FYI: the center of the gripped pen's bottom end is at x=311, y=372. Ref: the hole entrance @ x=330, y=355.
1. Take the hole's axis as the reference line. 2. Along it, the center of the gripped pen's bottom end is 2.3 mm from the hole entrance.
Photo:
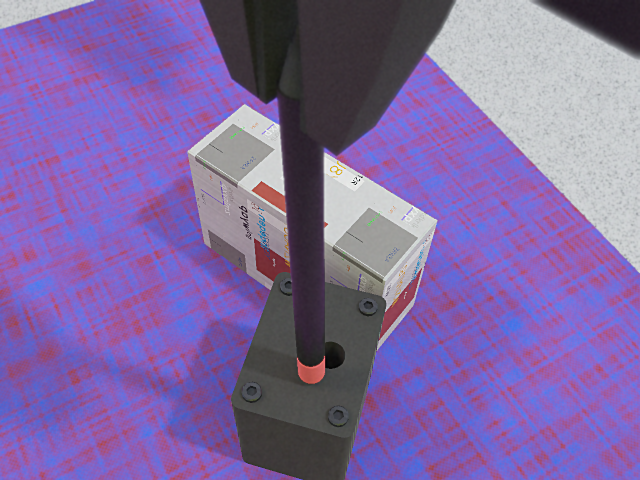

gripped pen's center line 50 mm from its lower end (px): x=308, y=285
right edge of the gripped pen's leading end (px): x=321, y=373
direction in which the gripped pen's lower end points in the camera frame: [0.01, 0.57, 0.82]
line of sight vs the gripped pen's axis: 24°
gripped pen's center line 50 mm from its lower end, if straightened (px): x=315, y=285
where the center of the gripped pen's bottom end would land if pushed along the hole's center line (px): x=311, y=375
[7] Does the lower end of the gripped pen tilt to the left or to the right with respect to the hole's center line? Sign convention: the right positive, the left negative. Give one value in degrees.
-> 2
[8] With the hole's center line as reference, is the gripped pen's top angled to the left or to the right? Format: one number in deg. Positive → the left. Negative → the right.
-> 2
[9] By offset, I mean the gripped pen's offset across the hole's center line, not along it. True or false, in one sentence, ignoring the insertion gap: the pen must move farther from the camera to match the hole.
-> True, it must move farther from the camera.
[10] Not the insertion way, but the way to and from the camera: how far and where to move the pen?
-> 7 mm farther from the camera
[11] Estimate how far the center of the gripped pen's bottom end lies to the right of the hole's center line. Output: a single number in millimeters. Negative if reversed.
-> -5
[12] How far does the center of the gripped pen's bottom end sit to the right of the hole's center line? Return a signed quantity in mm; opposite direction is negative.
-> -5
